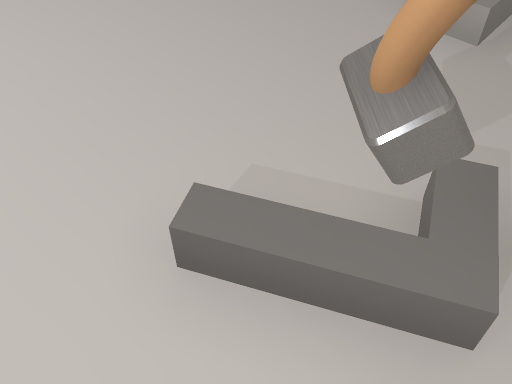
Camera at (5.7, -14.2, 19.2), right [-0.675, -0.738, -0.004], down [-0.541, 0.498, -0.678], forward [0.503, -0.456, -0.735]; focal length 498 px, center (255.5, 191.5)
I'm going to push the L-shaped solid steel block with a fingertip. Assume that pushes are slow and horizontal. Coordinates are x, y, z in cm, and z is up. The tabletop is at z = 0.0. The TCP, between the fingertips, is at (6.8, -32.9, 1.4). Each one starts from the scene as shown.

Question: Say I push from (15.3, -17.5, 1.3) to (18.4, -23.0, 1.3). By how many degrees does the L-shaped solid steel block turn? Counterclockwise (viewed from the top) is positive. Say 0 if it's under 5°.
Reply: -20

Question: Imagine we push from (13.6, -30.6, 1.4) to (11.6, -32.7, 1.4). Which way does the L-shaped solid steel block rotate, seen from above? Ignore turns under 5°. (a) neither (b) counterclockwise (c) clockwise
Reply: c

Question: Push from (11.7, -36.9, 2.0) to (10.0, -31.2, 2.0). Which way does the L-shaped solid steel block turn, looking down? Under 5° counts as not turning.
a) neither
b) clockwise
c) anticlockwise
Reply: b

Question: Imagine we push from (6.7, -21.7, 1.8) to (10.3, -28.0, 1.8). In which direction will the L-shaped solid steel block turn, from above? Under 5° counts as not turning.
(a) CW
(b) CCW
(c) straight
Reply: b
